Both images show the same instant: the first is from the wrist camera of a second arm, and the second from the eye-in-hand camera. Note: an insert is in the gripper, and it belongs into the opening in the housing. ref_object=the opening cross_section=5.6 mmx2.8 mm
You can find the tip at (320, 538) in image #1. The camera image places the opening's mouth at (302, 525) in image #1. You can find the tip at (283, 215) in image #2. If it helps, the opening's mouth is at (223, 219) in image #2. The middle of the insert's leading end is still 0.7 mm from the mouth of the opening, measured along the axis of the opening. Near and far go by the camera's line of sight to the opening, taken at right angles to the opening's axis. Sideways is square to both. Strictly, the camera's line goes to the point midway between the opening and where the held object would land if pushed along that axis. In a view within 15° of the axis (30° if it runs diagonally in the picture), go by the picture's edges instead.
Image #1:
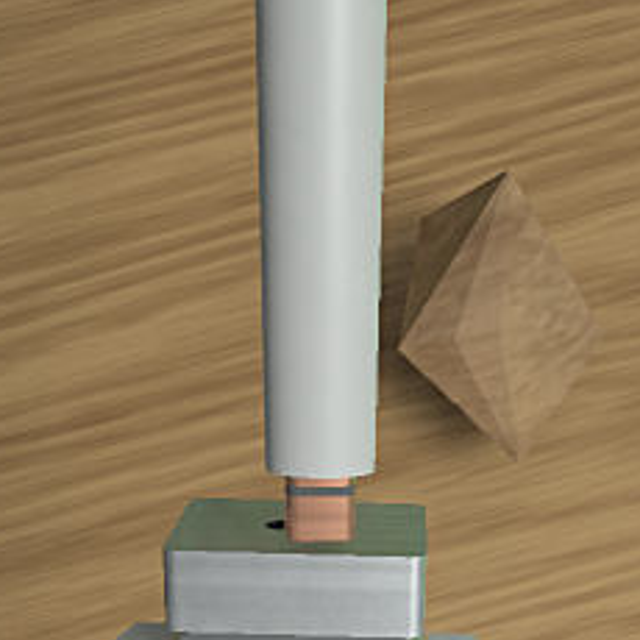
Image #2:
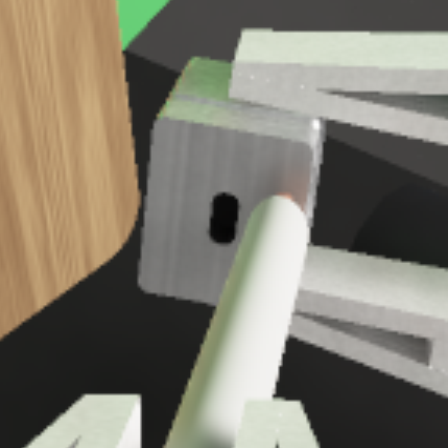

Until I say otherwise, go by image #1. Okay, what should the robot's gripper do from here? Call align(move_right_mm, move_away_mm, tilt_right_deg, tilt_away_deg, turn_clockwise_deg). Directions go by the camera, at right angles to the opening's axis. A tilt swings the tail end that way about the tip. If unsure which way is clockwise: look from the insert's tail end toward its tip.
align(-1.3, 6.1, 0, 0, 8)

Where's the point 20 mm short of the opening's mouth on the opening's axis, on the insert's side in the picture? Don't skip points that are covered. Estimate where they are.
(301, 254)

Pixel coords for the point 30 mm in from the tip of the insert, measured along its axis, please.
(321, 94)

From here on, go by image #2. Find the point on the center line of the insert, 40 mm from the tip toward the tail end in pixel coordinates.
(231, 389)

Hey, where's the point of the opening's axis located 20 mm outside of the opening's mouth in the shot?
(194, 295)

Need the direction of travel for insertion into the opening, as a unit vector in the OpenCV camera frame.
[0.03, -0.49, 0.87]

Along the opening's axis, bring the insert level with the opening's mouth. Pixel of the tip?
(284, 213)

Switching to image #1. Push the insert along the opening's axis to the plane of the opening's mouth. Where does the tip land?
(320, 547)
